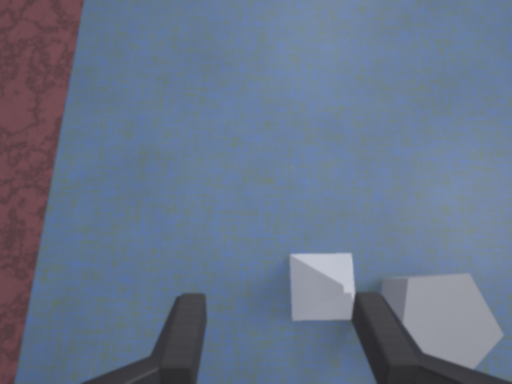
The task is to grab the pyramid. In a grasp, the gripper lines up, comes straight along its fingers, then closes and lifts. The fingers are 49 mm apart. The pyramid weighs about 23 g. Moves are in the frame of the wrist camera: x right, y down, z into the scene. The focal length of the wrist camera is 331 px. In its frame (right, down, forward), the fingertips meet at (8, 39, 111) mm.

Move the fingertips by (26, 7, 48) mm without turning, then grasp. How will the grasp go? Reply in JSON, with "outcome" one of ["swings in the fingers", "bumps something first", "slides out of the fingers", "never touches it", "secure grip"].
{"outcome": "secure grip"}

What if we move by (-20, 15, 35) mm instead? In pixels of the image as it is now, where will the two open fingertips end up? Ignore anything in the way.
(172, 315) and (283, 314)

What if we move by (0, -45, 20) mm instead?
(214, 177) and (337, 177)
